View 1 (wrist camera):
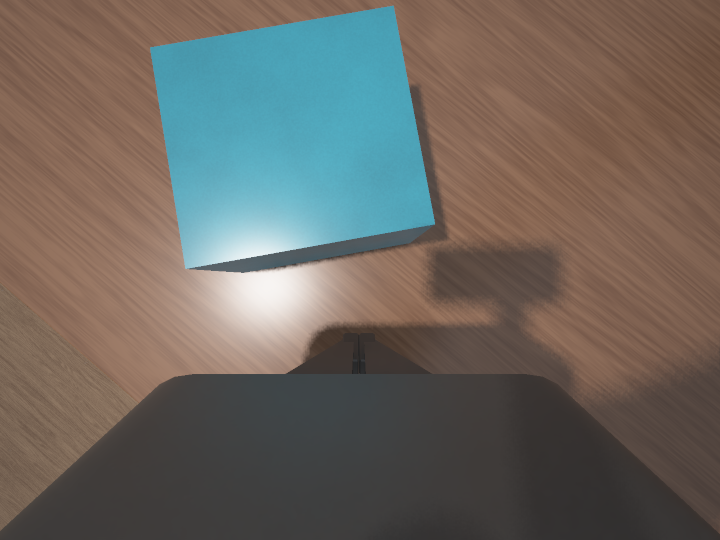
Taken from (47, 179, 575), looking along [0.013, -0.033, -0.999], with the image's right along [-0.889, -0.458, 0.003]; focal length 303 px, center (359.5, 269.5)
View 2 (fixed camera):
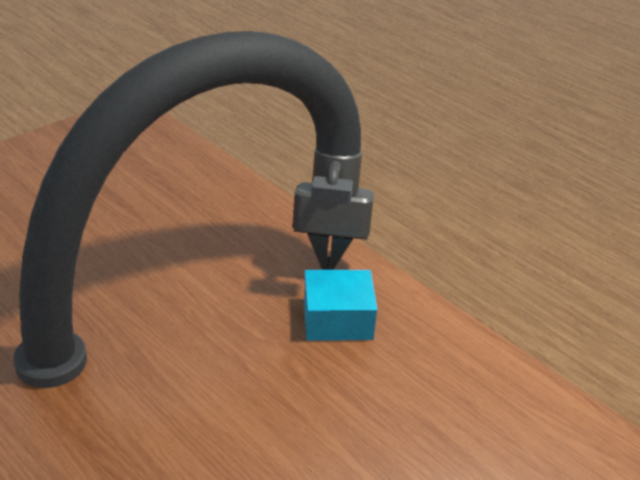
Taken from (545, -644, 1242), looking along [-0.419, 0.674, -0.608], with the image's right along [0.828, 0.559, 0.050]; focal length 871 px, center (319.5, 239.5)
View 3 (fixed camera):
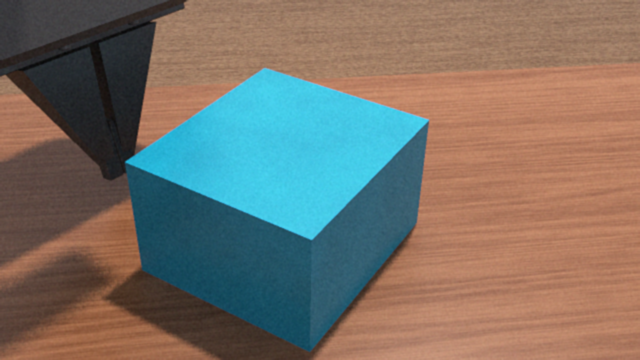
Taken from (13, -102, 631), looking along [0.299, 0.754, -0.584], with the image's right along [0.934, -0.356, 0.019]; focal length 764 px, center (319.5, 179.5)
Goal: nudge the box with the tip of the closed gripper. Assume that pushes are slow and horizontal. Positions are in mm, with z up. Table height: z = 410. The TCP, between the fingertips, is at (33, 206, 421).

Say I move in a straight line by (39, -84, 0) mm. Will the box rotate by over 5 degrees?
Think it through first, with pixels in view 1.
The push goes from (358, 339) to (365, 158).
In view 1, it goes mostly up.
The center of mass is at (304, 163). Projected to the push's height, it's at (310, 176).
The push's line passes right of the center of mass.
Pushing up, right of the center of mass, turns it counterclockwise.
Answer: Yes.

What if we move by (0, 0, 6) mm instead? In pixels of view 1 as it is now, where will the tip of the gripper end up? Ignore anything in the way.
(358, 342)

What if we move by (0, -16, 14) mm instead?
(375, 314)

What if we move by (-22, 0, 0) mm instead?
(398, 359)

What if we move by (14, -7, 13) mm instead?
(338, 317)

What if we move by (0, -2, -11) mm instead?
(360, 332)

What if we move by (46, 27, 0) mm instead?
(253, 345)
